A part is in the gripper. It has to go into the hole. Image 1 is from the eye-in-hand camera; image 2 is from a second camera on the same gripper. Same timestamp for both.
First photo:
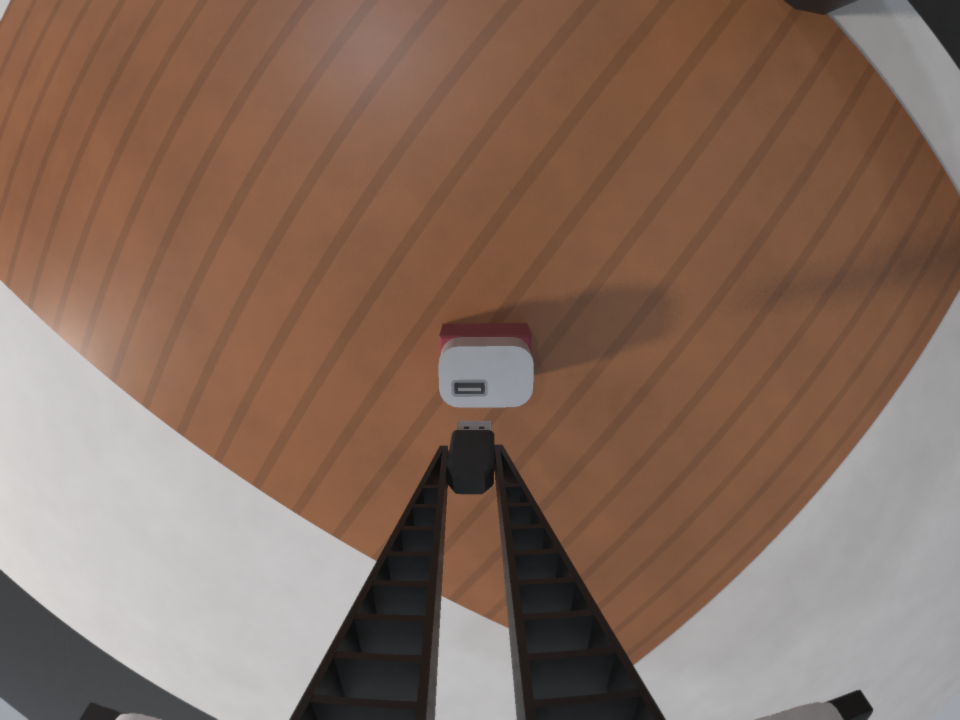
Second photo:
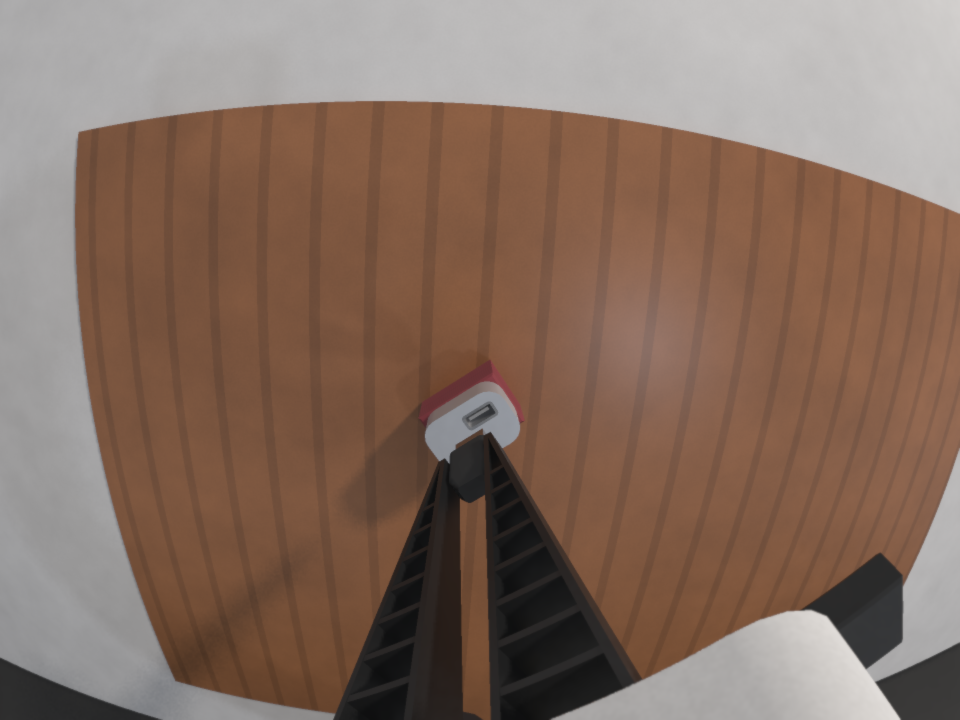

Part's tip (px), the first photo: (474, 426)
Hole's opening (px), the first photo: (469, 388)
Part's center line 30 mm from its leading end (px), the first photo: (470, 469)
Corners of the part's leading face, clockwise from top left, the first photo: (458, 420), (491, 420), (491, 431), (458, 431)
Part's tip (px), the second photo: (472, 441)
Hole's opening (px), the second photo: (480, 416)
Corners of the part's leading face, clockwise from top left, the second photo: (454, 444), (482, 427), (489, 437), (461, 454)
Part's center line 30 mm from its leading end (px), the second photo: (474, 476)
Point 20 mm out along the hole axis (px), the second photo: (481, 434)
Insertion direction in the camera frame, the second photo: [-0.02, -0.27, 0.96]
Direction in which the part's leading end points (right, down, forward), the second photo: [-0.03, -0.22, 0.97]
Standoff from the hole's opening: 29 mm
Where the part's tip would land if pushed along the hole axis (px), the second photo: (470, 412)
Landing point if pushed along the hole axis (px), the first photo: (475, 395)

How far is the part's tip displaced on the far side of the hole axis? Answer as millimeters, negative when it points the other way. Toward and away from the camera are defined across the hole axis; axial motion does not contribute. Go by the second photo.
-2

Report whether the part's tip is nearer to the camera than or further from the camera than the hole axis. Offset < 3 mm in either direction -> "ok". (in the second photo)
ok

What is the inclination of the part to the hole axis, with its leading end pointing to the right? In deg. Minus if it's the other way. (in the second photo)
-1

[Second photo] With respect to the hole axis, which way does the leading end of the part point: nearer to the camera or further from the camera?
Further

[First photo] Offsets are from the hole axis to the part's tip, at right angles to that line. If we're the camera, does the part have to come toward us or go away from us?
toward us

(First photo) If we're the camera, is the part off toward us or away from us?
away from us
